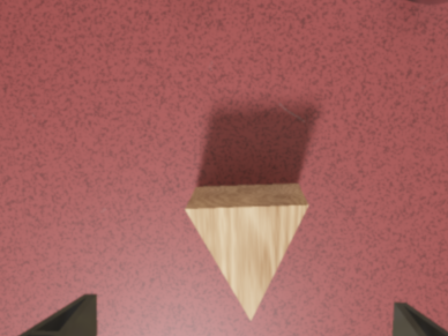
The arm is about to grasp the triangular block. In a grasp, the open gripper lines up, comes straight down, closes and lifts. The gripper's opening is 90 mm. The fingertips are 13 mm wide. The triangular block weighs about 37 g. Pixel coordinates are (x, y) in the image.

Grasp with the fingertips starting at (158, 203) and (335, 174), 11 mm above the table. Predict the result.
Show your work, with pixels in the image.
Way in: clear.
The fingers overlap it by 33 mm from their tips.
Width at the pads: 53 mm
Once gripped, the pads press on it head-on.
Weight: about 37 g
Center of mass: (248, 230), 17 mm horizontally from the middle of where it's gripped
The pads can hold that.
Answer: It's held firmly, and lifts cleanly.
